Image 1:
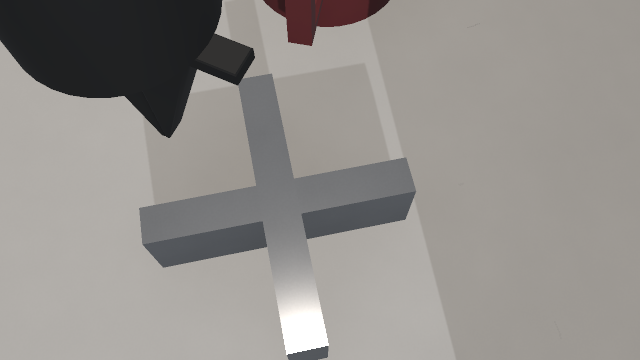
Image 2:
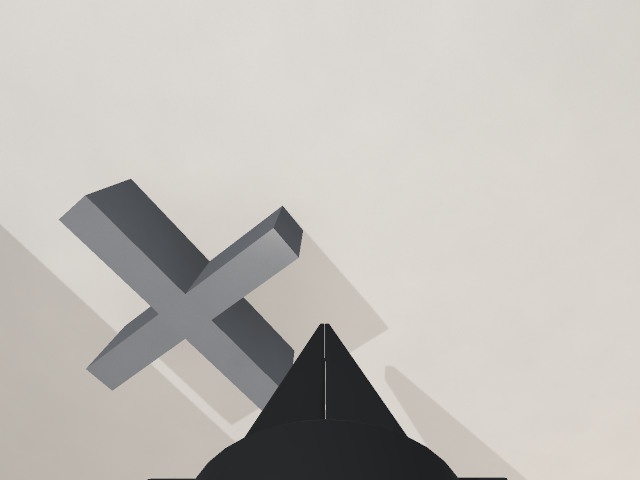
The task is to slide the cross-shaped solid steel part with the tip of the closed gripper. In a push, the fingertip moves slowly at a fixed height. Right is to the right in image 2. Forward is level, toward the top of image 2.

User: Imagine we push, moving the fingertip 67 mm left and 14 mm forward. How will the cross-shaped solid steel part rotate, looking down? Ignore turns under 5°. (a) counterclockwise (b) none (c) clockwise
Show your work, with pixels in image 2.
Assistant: The push goes from (324, 332) to (174, 305).
In image 2, it goes mostly left.
The center of mass is at (198, 297). Projected to the push's height, it's at (190, 308).
The push's line passes through the center of mass.
Pushing left, through the center of mass, slides it with almost no turn.
Answer: b

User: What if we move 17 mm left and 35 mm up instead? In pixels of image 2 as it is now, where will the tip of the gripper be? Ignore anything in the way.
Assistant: (278, 388)

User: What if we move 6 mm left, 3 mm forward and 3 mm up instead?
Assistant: (311, 331)

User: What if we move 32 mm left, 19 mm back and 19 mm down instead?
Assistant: (263, 340)

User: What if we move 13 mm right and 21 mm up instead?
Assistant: (358, 363)

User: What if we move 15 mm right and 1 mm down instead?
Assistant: (357, 331)

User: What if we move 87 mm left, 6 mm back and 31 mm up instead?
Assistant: (97, 393)
